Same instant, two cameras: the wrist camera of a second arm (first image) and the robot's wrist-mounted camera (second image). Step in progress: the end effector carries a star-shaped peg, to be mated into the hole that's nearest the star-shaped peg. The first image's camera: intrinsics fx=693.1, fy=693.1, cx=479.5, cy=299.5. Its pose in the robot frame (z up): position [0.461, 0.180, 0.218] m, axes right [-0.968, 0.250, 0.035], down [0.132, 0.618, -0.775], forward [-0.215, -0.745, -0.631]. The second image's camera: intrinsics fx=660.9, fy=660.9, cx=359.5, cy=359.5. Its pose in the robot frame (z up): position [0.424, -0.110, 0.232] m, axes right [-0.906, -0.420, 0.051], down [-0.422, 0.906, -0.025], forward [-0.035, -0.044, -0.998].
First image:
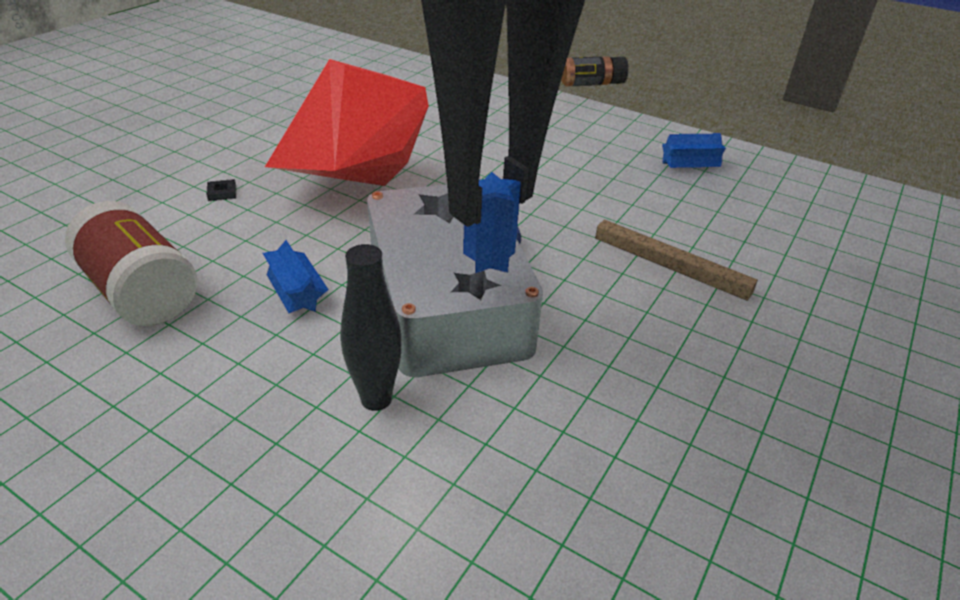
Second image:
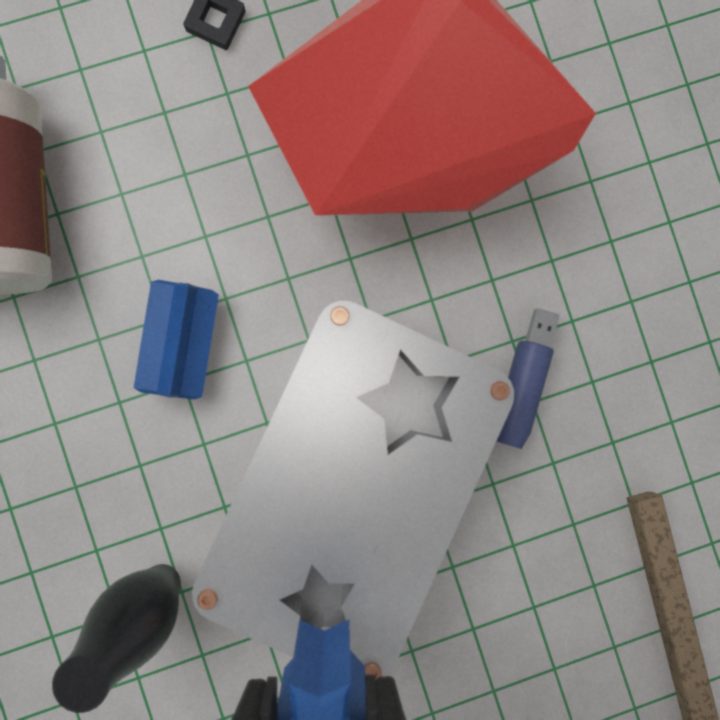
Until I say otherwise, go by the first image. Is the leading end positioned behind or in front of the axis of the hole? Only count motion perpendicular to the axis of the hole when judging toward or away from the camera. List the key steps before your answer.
The first image: leading end at (489, 261), hole at (474, 283)
The second image: leading end at (324, 651), hole at (319, 604)
Let g be the gap along the axis, d the offset away from the first image's camera, and s the offset to the right in the first image
s ≈ 6.1 mm
In the first image it looks 9.6 mm out along the axis: 0.79 g + 0.61 d - 0.01 s = 9.6
In the second image it looks 12.1 mm out along the axis: 0.32 g - 0.73 d + 0.6 s = 12.1
Solving: g = 15.8 mm, d = -4.6 mm
Answer: In front
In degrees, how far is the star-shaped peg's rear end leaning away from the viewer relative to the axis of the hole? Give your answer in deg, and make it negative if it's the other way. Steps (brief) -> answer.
Leading end at (489, 261)
30 mm back along its center line: (493, 199)
If it were straight, that would be at (493, 198)
The difference has a component of 1.8 px toward the viewer
At about 1.34 px/mm, that's 1.8 / 1.34 = 1.3 mm
Its rear end leans asin(1.3 / 30) = 2° that way, so its leading end points away from the viewer
Answer: -2
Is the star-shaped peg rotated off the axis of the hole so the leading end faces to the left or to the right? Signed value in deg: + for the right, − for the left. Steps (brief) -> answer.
Leading end at (489, 261)
30 mm back along its center line: (493, 199)
If it were straight, that would be at (493, 198)
The difference has a component of 0.4 px to the right
At about 2.6 px/mm, that's 0.4 / 2.6 = 0.2 mm
Its rear end leans asin(0.2 / 30) = 0° that way
Answer: 0
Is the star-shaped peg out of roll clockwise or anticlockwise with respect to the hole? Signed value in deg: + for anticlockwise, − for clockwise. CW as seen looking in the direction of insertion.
+25
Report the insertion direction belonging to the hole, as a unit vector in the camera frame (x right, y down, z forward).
[-0.03, 0.77, 0.63]
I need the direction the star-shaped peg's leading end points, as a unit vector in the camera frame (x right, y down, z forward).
[-0.04, 0.74, 0.67]
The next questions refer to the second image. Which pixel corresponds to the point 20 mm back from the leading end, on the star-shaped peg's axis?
(322, 689)
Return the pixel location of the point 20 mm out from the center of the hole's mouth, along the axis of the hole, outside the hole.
(318, 630)
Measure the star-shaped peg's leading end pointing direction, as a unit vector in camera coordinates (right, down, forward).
[-0.02, -0.01, 1.00]
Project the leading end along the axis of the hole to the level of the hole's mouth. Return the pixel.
(325, 629)
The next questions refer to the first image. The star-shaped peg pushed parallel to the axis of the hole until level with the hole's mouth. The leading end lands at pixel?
(488, 290)
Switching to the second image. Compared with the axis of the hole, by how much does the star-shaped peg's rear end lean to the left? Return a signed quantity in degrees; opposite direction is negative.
+1
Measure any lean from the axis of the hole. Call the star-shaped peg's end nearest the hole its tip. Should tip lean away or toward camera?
away
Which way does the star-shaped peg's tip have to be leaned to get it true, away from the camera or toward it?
Away
